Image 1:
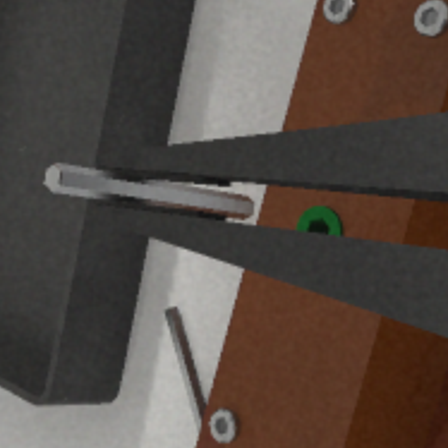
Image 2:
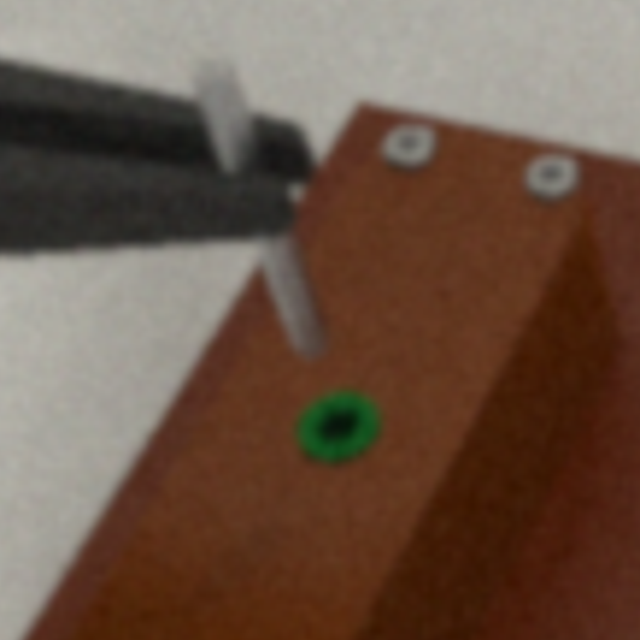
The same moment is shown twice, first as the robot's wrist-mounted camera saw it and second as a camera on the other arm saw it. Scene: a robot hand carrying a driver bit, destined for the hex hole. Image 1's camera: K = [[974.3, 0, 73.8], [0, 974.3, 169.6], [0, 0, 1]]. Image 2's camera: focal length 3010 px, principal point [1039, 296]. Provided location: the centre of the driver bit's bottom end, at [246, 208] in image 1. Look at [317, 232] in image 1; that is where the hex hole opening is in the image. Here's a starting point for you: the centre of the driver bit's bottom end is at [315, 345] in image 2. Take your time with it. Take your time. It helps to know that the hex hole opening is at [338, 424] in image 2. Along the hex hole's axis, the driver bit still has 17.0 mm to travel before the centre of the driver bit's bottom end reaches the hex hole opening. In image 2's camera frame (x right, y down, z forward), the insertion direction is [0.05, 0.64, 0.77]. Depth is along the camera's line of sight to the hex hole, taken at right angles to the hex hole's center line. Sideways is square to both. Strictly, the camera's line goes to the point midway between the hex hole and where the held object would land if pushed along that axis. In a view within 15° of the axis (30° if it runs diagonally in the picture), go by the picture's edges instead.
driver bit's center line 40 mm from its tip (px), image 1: [62, 178]
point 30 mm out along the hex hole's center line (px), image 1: [202, 215]
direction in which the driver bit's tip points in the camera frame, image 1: [0.76, 0.13, 0.64]
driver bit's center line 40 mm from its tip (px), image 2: [215, 82]
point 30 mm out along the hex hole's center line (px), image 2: [270, 247]
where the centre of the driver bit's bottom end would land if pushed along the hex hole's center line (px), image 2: [351, 442]
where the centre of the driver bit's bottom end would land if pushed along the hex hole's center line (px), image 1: [308, 217]

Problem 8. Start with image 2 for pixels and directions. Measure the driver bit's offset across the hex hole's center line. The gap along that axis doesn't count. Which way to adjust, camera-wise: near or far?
Far.

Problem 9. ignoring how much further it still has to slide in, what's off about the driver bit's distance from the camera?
it's too close
